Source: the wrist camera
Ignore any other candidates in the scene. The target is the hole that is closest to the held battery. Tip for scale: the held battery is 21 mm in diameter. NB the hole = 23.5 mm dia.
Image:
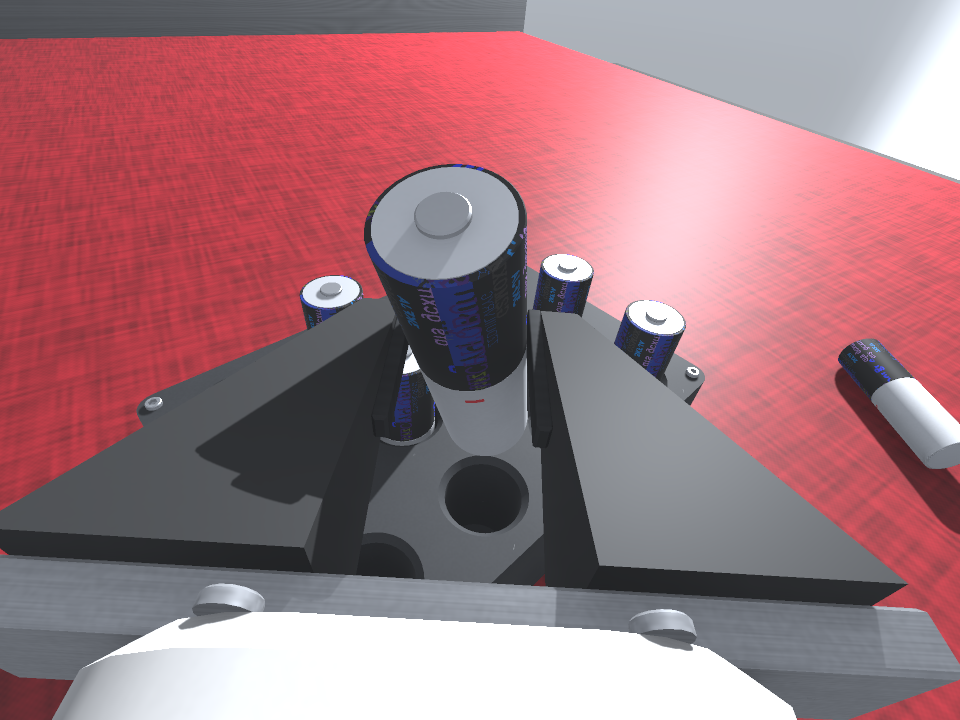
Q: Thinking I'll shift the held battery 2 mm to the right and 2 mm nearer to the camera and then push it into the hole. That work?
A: Not yet. Swing the held battery's upper end 7° to the right and 20° further from the camera, pivoting on its lower end. Then make that move, and guide it straight in.
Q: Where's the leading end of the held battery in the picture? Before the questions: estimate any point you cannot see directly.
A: (486, 416)
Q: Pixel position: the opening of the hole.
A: (483, 493)
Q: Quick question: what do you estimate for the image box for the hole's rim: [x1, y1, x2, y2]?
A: [444, 460, 522, 529]
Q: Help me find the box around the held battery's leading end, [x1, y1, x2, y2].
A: [446, 380, 526, 456]
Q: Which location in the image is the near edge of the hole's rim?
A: (479, 529)
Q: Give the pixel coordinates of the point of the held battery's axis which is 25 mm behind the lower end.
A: (477, 374)
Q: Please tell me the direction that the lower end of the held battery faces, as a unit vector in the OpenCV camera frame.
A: [0.09, 0.46, 0.88]
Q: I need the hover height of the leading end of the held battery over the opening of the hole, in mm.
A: 33
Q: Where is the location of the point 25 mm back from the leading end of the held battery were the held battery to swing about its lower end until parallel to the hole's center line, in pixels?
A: (495, 343)
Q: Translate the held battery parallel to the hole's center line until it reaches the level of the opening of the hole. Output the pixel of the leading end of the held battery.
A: (477, 486)
